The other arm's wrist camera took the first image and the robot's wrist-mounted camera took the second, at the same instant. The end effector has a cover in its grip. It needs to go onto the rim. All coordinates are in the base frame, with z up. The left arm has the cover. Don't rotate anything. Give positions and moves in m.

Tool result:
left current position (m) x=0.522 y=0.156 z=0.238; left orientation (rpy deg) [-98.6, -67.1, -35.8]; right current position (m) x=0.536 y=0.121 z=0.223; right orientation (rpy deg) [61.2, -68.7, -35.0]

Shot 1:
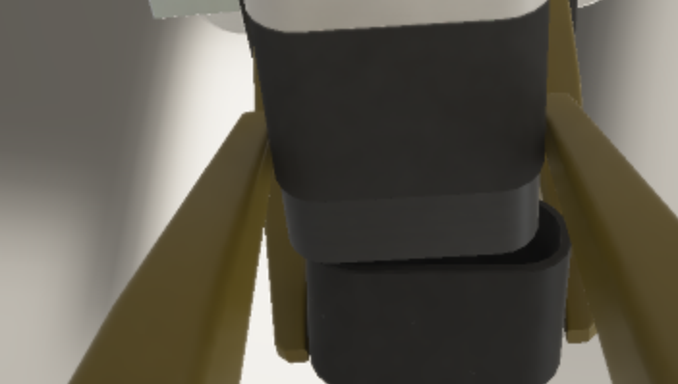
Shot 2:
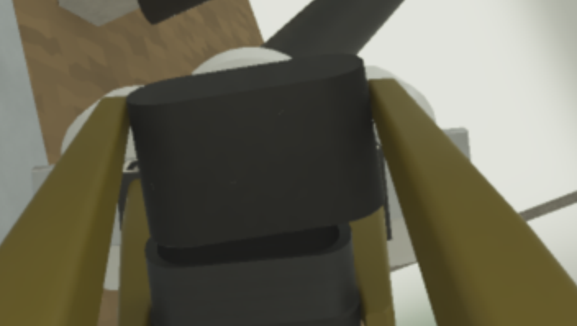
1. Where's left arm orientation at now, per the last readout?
[-98.6, -67.1, -35.8]
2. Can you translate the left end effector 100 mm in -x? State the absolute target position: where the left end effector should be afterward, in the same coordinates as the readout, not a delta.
x=0.422 y=0.156 z=0.238
